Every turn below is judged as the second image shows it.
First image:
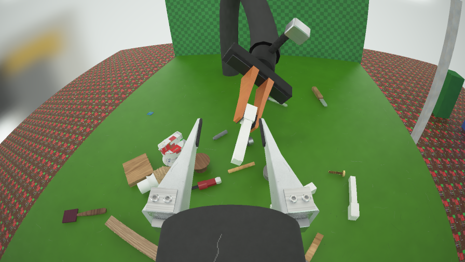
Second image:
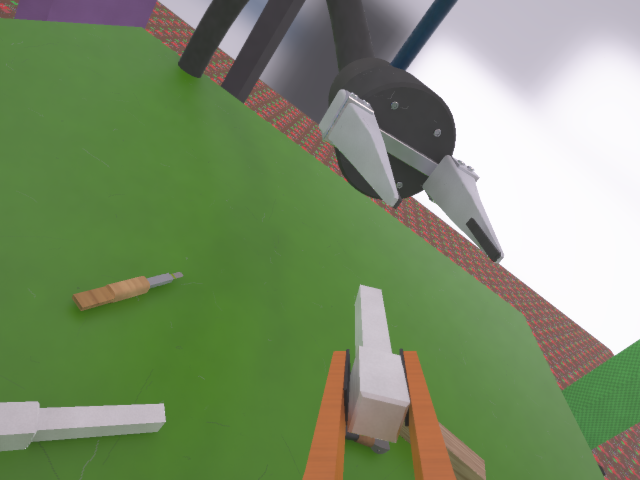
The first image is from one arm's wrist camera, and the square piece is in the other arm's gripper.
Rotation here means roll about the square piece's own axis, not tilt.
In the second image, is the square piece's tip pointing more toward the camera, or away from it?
away

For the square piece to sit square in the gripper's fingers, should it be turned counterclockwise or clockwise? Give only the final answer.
counterclockwise

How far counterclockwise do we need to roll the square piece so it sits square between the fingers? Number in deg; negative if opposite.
17
